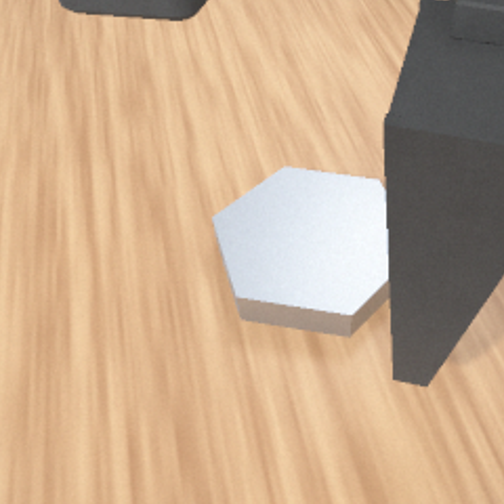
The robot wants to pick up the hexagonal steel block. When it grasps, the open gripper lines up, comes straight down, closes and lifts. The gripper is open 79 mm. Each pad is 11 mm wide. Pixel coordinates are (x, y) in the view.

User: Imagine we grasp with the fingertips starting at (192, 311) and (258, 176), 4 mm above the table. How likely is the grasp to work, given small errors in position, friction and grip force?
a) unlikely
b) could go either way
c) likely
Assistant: a
